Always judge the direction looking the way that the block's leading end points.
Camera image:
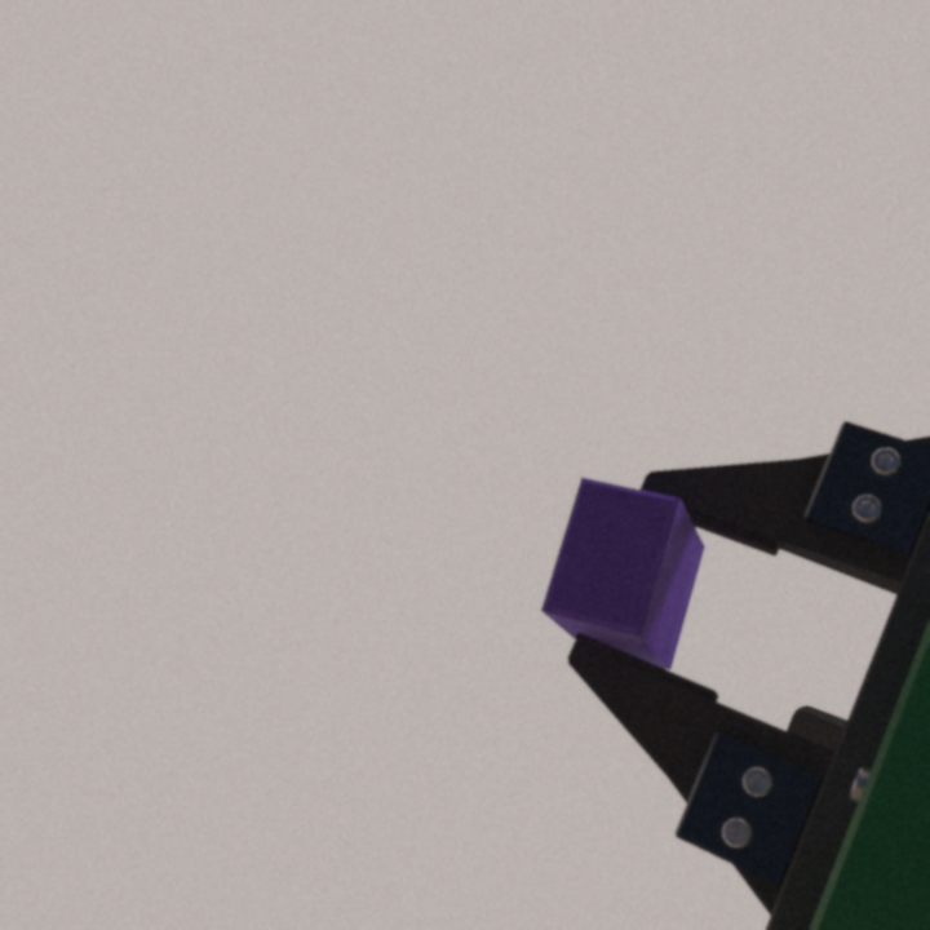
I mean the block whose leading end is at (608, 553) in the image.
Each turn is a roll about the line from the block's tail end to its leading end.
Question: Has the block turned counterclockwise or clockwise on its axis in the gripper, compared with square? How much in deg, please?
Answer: clockwise, 7.6 deg
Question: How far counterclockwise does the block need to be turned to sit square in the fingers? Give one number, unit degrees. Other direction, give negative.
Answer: 7.6
